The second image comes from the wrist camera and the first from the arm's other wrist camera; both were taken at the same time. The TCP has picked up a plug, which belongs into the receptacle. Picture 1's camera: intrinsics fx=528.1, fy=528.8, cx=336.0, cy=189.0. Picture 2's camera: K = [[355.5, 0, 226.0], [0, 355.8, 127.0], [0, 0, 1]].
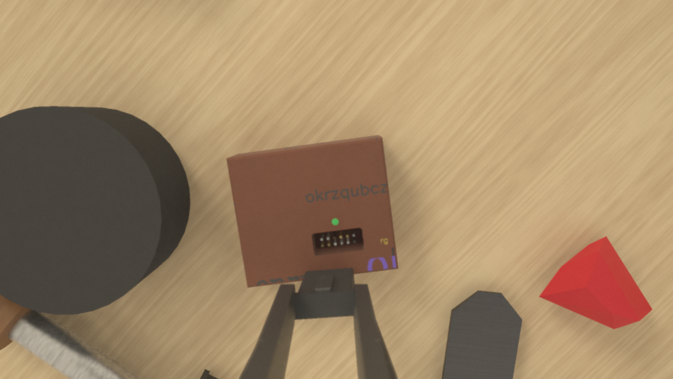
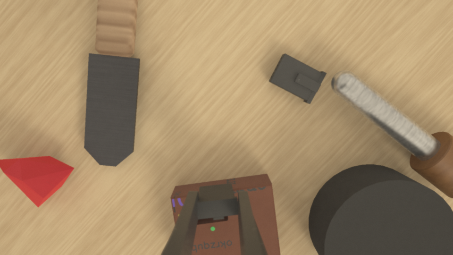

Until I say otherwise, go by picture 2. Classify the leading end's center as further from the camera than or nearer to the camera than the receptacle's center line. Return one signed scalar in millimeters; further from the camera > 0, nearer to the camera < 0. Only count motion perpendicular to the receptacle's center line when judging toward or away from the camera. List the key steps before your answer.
Picture 2: leading end at (216, 191), receptacle at (210, 215)
Picture 1: leading end at (330, 279), receptacle at (338, 241)
Let g be the gap along the axis, d the offset away from picture 2's camera, and s the offset to the right in picture 2
s ≈ 1.7 mm
In picture 2 it looks -10.9 mm out along the axis: 0.37 g + 0.93 d - 0.01 s = -10.9
In picture 1 it looks 11.6 mm out along the axis: 0.24 g - 0.97 d - 0.01 s = 11.6
Solving: g = 0.4 mm, d = -11.9 mm
Answer: -11.9
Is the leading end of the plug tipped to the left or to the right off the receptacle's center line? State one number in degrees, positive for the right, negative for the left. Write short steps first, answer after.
Leading end at (216, 191)
20 mm back along its center line: (217, 206)
If it were straight, that would be at (215, 207)
The difference has a component of 2.1 px to the right
At about 2.47 px/mm, that's 2.1 / 2.47 = 0.9 mm
Its tail end leans asin(0.9 / 20) = 3° that way, so its leading end points to the left
Answer: -3
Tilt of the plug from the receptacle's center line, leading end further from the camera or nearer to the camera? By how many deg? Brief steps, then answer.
If it were straight, the plug would be seen about 18° from end-on
It's seen about 18° from end-on
Its tail end leans 18 - 18 = 0°
Answer: 0 degrees
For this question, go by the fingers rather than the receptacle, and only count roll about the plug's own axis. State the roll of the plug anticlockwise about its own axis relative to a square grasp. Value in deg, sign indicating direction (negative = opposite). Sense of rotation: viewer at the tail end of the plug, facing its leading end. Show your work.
Across its leading end, its midline runs from (199, 193) to (232, 189)
Square in the fingers, that would run from (199, 191) to (232, 191)
So it's rolled about 5° anticlockwise
Answer: +5
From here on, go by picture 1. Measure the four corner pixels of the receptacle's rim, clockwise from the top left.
(311, 233), (361, 227), (364, 249), (314, 256)
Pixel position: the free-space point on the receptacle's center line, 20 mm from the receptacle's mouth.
(337, 259)
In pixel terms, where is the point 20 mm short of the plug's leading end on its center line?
(325, 302)
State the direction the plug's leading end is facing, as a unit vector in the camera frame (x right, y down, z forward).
[0.06, -0.15, 0.99]
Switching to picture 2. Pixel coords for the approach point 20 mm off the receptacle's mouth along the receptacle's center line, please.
(209, 234)
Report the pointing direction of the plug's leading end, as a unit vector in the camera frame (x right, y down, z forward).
[-0.06, -0.13, 0.99]
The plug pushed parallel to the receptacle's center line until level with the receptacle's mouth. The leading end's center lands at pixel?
(216, 191)
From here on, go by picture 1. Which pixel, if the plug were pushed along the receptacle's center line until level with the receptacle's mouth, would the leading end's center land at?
(330, 278)
